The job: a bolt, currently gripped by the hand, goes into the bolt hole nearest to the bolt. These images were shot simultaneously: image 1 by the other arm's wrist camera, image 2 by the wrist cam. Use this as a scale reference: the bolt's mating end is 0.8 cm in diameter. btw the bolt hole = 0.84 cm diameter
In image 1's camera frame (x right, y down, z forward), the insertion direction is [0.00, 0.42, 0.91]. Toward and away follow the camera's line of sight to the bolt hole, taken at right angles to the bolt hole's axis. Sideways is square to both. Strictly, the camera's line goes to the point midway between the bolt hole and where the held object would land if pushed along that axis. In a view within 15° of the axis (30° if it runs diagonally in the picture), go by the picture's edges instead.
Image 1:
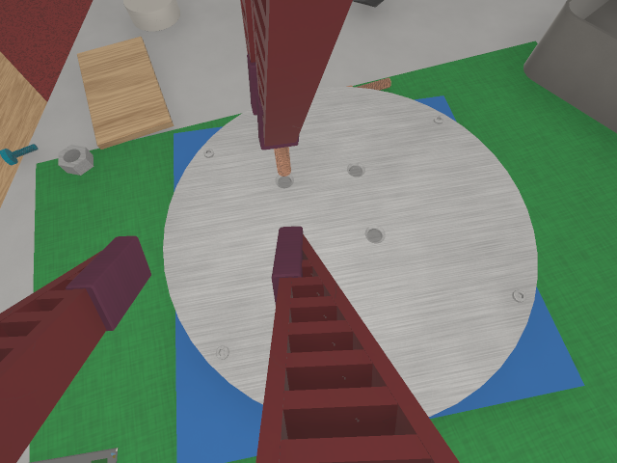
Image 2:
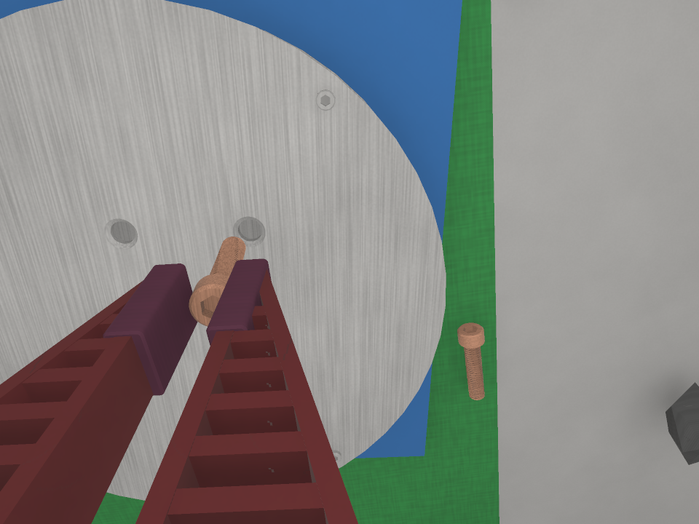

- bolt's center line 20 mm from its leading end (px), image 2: (225, 272)

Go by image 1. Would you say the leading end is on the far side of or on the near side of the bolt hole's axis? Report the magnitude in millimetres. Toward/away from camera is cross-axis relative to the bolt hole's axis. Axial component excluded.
near side, 2.9 mm
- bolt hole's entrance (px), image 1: (284, 180)
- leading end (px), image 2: (233, 247)
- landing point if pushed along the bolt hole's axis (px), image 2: (241, 233)
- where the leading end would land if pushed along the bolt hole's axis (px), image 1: (285, 184)
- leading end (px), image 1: (284, 171)
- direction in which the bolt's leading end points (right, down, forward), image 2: [-0.11, -0.40, 0.91]

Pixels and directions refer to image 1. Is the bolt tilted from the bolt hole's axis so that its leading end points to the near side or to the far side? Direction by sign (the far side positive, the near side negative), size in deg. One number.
-4.3
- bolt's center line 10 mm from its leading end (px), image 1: (282, 159)
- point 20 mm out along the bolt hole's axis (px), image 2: (238, 253)
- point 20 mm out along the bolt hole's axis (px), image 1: (282, 160)

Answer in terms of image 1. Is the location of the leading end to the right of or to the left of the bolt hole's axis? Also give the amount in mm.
right, 0.5 mm

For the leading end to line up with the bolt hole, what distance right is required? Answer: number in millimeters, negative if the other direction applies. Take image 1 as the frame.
-0.5
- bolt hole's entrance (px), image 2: (249, 232)
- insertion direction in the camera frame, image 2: [-0.04, -0.41, 0.91]
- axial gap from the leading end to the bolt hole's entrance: 13.2 mm

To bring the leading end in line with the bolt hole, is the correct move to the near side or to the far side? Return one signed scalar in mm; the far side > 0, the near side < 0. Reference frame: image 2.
-1.8
